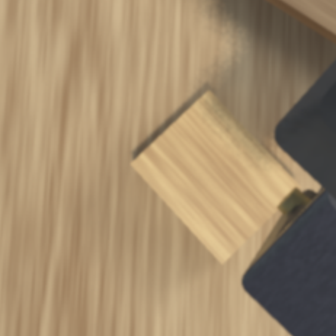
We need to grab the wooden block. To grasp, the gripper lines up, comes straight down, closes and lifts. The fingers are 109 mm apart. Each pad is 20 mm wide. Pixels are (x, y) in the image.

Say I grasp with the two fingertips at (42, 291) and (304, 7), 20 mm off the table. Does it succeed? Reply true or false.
false
